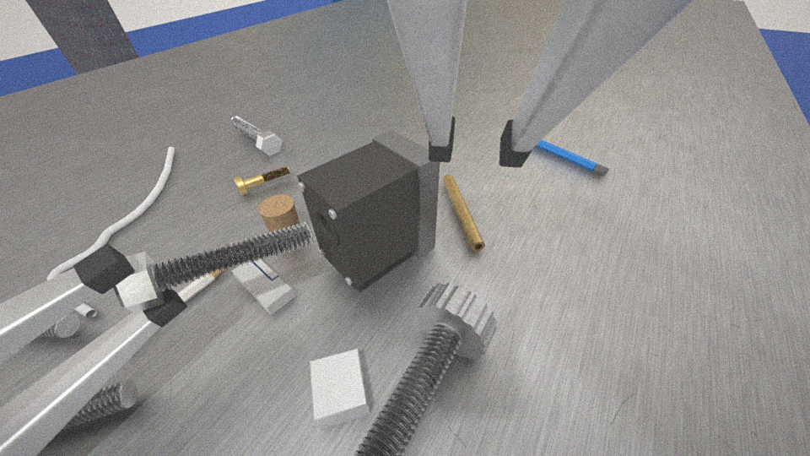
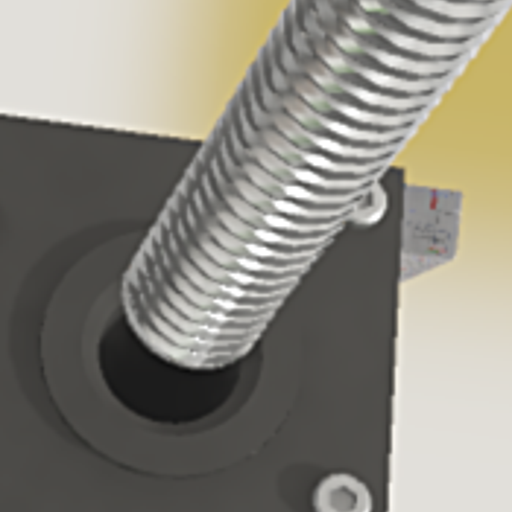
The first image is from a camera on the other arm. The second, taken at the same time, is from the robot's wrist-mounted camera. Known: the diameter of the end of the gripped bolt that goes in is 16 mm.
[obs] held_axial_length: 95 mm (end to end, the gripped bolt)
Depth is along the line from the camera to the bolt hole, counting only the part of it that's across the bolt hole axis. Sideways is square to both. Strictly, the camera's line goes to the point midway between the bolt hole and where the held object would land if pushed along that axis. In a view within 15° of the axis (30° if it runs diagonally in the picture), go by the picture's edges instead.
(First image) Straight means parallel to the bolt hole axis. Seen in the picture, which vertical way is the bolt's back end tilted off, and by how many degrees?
Up, 13°
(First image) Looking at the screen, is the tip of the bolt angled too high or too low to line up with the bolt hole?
Too low
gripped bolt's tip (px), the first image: [308, 233]
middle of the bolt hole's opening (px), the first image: [324, 226]
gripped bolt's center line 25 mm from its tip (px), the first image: [268, 245]
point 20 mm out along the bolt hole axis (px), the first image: [297, 241]
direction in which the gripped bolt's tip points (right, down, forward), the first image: [0.83, -0.27, 0.49]
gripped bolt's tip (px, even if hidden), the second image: [189, 305]
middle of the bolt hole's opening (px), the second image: [172, 349]
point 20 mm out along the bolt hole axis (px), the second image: [199, 282]
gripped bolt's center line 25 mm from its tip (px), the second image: [271, 186]
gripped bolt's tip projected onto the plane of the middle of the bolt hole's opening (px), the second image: [175, 341]
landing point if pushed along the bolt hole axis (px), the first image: [323, 225]
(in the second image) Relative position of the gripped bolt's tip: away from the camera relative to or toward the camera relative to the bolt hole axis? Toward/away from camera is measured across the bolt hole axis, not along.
away
